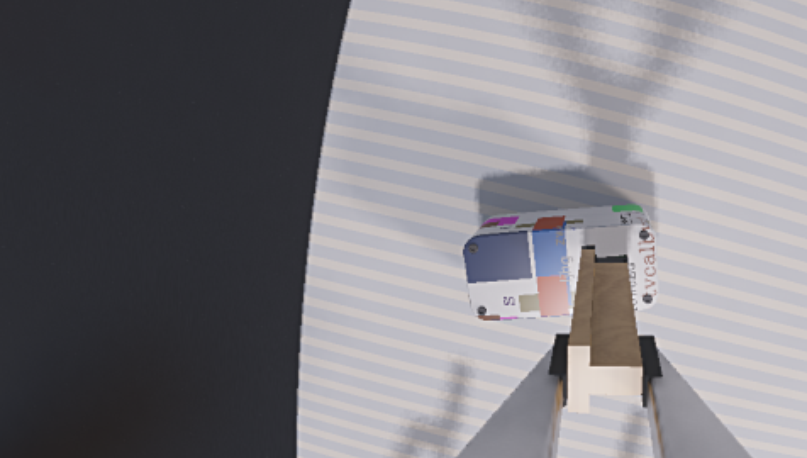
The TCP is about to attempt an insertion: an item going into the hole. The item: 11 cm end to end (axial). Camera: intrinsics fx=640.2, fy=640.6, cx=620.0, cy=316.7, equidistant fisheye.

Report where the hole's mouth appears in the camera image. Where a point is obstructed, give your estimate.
x=605, y=266

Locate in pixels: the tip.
x=604, y=272

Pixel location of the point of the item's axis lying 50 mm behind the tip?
x=604, y=309

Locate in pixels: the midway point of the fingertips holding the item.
x=604, y=348

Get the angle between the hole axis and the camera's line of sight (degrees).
15.1°

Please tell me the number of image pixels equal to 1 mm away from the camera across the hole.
2.1

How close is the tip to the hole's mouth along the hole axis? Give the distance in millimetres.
Can't tell exactly from this far: probably 9 to 39 mm. A closer look would help.

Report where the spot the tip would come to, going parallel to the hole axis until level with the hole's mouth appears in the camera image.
x=604, y=265

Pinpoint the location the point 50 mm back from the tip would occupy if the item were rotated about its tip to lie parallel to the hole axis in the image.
x=604, y=309
